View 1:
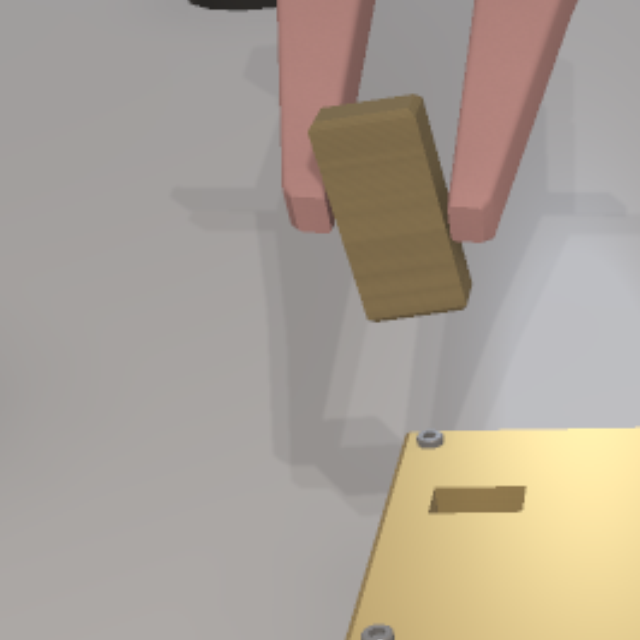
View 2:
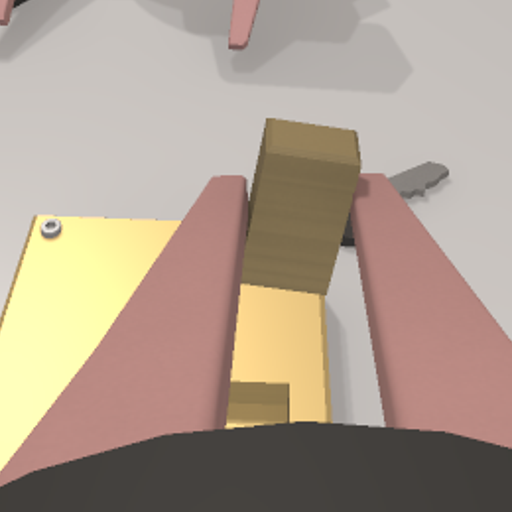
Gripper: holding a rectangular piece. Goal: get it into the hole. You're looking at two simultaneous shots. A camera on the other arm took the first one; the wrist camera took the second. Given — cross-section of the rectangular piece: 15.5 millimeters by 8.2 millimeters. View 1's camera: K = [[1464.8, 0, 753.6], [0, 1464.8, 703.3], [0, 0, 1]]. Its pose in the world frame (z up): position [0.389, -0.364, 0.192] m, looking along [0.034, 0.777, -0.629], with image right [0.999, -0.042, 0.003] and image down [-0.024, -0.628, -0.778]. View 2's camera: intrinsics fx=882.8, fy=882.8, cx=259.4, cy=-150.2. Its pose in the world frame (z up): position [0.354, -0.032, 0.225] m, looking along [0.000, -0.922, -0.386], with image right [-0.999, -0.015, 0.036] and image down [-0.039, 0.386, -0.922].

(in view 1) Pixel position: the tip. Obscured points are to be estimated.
(422, 307)
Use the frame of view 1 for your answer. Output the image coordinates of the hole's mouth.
(477, 499)
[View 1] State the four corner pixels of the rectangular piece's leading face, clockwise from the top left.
(382, 304), (467, 292), (463, 309), (376, 322)
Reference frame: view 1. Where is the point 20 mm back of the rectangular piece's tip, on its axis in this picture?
(384, 179)
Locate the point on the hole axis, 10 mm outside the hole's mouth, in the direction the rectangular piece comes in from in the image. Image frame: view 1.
(470, 447)
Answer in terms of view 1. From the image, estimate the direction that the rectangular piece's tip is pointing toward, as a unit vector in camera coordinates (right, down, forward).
[0.13, 0.76, 0.64]
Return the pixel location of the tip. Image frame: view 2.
(280, 273)
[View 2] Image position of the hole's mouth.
(248, 402)
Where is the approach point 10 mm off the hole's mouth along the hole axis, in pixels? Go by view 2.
(249, 366)
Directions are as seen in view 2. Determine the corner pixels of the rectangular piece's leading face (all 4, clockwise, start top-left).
(243, 253), (318, 264), (320, 294), (241, 283)
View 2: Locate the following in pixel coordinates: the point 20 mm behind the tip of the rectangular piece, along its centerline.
(302, 186)
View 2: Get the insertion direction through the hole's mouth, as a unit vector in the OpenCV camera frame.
[-0.04, 0.92, 0.39]
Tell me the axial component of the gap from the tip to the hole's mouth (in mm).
34
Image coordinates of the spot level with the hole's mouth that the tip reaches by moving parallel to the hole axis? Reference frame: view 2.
(272, 406)
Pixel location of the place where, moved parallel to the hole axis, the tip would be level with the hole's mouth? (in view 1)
(450, 498)
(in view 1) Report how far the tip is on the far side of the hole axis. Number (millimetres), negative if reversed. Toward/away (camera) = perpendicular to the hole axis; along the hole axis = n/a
+1
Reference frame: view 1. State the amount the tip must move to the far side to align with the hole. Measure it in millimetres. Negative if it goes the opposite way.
-1
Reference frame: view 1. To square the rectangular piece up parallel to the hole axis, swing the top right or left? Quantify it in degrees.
7.6° right
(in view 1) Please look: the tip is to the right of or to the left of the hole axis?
Left
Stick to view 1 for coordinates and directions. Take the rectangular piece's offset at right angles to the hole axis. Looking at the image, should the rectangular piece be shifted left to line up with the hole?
No
